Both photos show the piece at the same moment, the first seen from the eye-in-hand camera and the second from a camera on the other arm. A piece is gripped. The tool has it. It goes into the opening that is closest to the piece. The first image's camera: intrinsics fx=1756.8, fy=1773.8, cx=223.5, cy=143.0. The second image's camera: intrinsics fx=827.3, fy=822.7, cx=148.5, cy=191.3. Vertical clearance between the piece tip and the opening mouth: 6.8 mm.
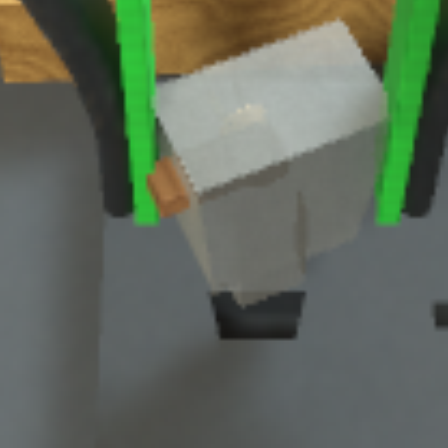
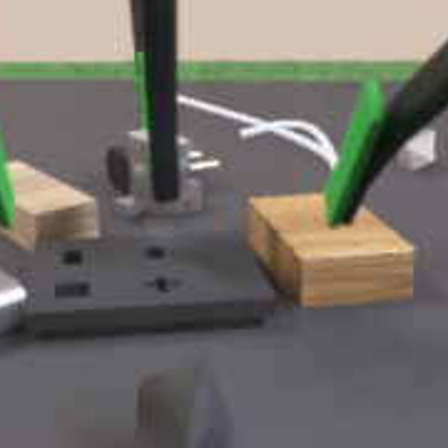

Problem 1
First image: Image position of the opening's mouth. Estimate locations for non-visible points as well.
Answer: (257, 315)
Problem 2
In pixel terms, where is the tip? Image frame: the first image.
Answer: (264, 278)
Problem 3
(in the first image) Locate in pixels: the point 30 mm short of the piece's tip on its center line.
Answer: (270, 132)
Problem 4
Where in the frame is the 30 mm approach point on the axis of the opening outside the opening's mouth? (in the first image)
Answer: (262, 186)
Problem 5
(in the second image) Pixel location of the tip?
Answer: (157, 235)
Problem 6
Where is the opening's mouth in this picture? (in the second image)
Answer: (154, 253)
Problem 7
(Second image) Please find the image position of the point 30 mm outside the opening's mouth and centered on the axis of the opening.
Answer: (152, 171)
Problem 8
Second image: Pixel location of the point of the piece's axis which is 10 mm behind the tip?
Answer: (158, 208)
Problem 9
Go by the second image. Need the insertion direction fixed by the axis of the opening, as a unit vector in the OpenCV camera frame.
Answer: [0.03, 0.95, 0.31]
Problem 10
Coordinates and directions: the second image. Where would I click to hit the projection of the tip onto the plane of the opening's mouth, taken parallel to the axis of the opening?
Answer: (158, 253)
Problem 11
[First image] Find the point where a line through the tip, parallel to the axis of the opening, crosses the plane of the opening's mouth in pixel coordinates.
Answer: (263, 305)
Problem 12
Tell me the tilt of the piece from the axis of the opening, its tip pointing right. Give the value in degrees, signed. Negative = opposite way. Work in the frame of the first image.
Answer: 0
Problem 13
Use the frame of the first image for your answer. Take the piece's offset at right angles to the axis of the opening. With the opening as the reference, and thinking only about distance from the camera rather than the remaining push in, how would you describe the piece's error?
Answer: Further from the camera than the target
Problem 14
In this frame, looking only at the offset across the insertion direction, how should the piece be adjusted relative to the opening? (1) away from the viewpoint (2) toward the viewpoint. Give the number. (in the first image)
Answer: 2
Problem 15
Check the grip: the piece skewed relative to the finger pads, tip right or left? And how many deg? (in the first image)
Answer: 0 degrees
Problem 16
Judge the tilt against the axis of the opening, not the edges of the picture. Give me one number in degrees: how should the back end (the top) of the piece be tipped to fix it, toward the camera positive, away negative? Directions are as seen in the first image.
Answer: +2°
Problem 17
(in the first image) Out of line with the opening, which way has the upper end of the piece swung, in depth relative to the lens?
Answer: Away from the lens
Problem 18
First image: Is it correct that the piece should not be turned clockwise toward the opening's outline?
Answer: No
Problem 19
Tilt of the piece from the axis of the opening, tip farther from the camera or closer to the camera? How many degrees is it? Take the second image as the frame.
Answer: 0 degrees
